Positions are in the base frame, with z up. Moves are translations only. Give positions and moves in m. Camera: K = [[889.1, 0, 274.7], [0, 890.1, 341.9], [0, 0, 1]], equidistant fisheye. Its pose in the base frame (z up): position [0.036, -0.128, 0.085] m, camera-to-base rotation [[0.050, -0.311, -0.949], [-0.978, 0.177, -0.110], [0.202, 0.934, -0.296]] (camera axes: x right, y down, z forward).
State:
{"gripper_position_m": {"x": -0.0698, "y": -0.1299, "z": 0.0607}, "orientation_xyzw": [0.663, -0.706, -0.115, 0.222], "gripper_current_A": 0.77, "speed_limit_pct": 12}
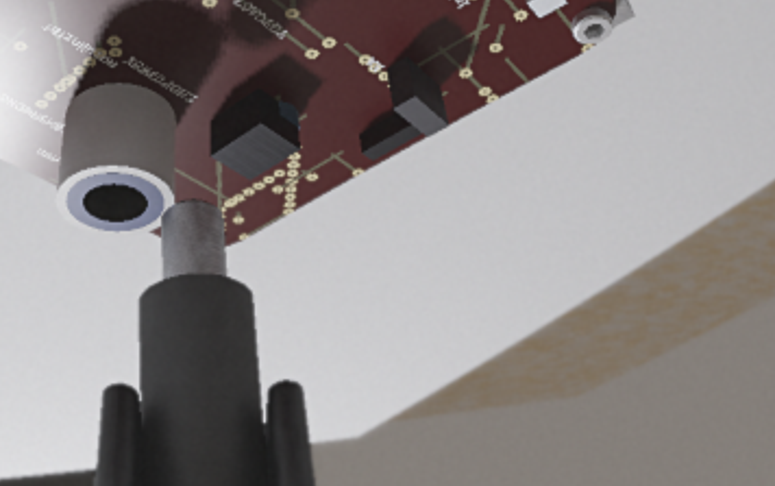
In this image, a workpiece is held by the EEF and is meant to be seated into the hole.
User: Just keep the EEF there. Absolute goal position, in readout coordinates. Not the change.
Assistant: {"x": -0.0698, "y": -0.1299, "z": 0.0607}
